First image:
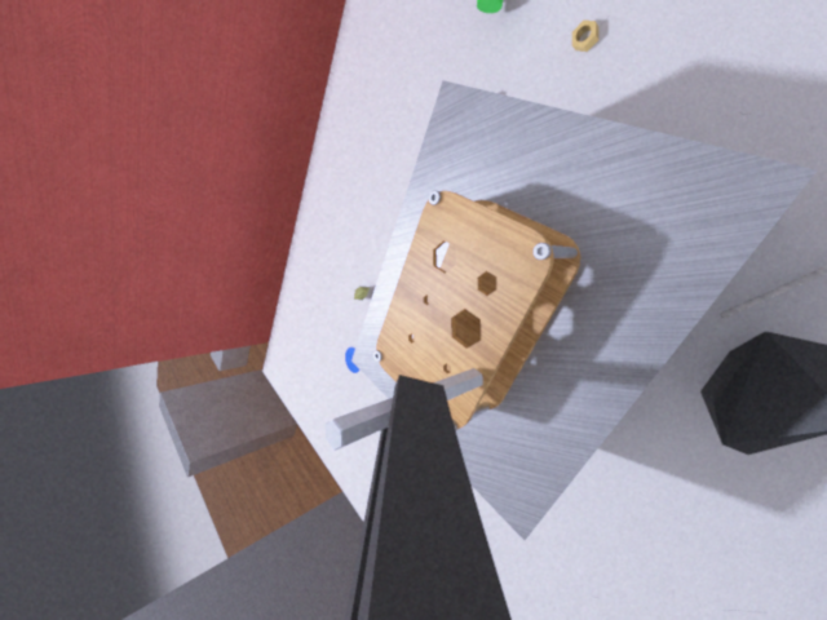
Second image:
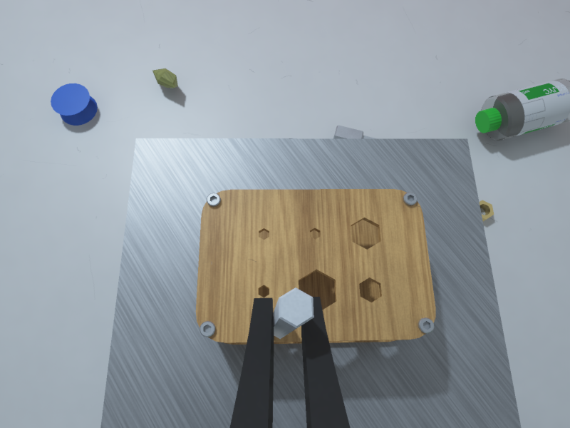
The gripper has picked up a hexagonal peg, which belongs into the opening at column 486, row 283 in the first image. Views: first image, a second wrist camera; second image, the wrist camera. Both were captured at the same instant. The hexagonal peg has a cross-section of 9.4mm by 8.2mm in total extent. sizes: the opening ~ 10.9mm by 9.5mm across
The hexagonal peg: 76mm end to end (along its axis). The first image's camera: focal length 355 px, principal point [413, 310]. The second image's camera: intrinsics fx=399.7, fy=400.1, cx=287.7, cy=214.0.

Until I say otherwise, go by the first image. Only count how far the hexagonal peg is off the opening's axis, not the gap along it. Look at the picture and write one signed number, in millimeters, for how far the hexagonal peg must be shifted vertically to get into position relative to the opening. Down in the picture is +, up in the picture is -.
-38.1 mm

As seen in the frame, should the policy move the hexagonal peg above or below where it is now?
Above

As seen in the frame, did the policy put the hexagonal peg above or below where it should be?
Below

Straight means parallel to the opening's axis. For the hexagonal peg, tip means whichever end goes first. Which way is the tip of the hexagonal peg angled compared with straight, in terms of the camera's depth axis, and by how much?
Away from the camera, 2°

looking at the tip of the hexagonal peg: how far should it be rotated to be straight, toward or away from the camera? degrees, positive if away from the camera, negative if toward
-2°

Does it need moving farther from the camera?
No.
